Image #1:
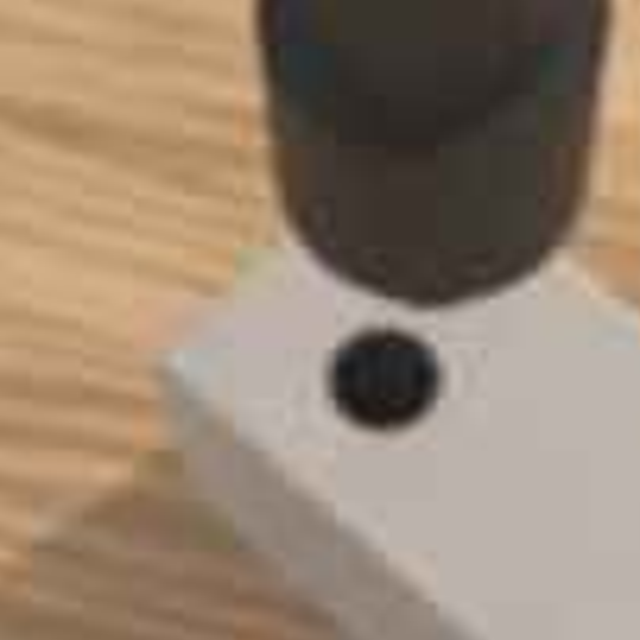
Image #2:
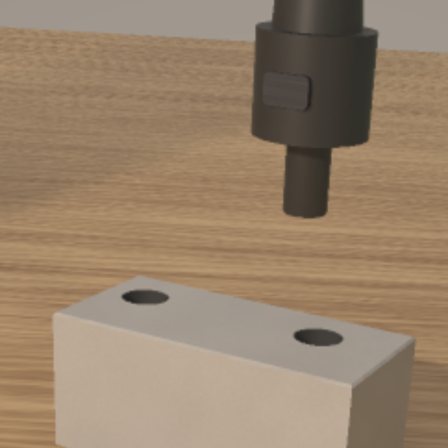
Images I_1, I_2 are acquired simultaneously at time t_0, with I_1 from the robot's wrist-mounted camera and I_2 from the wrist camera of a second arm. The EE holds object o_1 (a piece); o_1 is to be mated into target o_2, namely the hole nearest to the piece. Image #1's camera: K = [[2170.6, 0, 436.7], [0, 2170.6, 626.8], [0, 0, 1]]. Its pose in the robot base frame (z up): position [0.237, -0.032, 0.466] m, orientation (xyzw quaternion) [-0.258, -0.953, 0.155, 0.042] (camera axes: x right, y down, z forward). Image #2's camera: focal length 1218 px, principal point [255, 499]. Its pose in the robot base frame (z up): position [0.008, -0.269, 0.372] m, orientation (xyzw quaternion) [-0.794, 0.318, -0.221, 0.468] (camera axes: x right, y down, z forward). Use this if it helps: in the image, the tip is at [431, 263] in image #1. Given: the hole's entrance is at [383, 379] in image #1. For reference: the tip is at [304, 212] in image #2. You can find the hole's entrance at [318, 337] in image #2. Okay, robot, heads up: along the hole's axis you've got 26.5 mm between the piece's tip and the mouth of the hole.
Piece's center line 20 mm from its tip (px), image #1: [432, 131]
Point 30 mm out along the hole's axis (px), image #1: [375, 218]
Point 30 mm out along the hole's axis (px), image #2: [329, 197]
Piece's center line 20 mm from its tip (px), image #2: [311, 112]
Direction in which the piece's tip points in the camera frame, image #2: [-0.05, 0.88, 0.47]
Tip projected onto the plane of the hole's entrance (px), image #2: [295, 334]
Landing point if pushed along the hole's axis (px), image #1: [431, 399]
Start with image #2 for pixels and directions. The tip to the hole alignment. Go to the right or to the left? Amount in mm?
Right, 4.9 mm
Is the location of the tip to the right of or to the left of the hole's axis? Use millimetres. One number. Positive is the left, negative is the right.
+4.9
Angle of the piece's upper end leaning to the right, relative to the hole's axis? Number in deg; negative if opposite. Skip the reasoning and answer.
0
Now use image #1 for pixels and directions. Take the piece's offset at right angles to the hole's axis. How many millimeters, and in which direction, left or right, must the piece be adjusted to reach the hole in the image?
4.4 mm, left
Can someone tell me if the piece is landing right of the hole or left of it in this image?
It's landing right of it.
